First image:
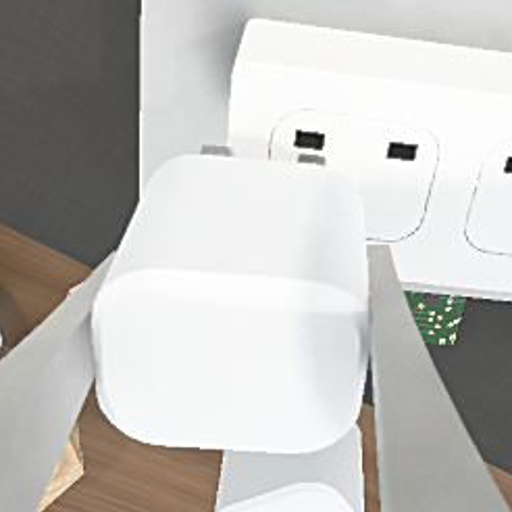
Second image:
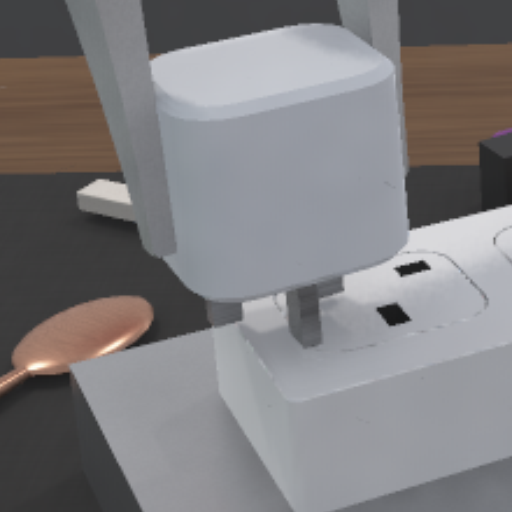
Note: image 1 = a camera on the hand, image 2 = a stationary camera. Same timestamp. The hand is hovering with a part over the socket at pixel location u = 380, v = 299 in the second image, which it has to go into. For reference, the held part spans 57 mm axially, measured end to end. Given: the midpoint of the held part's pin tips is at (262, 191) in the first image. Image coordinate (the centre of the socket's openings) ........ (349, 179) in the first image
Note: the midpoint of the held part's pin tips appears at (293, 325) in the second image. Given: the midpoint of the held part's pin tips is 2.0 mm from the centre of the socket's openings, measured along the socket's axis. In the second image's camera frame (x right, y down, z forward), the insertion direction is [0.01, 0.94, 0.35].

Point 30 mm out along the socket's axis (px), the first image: (353, 261)
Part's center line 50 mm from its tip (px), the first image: (235, 344)
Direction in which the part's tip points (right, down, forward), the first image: [-0.02, -0.45, 0.89]
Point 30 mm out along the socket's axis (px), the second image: (371, 170)
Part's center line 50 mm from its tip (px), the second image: (267, 97)
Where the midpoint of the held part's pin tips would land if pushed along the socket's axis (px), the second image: (294, 333)
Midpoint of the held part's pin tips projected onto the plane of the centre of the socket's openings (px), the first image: (262, 186)
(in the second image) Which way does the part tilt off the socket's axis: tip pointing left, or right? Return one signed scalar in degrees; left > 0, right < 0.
-1
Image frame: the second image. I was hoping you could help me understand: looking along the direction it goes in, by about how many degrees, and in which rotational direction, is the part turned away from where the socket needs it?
2° counterclockwise
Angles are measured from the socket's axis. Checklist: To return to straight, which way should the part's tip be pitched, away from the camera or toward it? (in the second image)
The tip should be pitched 2° away from the camera.
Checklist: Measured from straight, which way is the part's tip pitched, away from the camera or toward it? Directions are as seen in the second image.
The tip is pitched 2° toward the camera.
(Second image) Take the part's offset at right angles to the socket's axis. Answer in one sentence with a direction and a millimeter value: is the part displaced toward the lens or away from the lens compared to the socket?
It is displaced 11 mm toward the lens.
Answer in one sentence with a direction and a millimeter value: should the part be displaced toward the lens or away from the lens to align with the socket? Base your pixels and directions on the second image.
It should be displaced 11 mm away from the lens.
